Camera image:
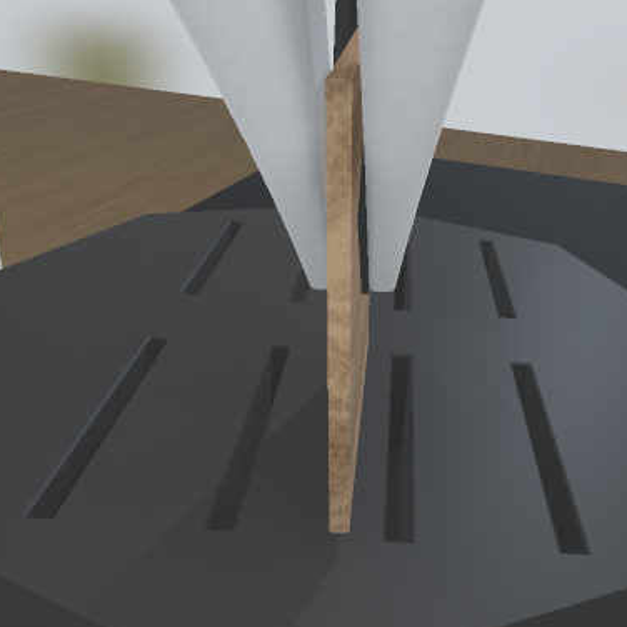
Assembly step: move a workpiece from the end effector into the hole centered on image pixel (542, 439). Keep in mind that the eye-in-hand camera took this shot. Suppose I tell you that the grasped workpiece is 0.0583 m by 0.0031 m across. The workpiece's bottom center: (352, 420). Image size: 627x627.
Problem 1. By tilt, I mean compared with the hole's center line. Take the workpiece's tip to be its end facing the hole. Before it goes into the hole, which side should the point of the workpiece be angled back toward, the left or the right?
It should be angled back toward the left.
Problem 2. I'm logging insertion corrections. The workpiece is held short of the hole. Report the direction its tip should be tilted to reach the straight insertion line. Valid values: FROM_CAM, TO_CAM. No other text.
TO_CAM
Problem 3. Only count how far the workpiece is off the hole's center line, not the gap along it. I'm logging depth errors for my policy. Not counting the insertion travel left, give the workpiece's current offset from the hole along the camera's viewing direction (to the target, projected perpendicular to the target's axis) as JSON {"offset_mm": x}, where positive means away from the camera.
{"offset_mm": -7.2}
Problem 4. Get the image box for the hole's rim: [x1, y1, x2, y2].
[511, 362, 587, 552]
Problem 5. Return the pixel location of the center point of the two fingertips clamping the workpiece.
(355, 252)
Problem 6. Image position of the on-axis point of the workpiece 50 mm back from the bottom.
(354, 169)
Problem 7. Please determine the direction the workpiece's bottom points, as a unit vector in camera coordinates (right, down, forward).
[-0.04, 0.90, 0.44]
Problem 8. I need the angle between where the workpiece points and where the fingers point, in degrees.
36°
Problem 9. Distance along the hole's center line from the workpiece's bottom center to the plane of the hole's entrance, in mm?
3.0 mm
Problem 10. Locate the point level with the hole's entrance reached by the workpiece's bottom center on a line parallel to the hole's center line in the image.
(351, 432)
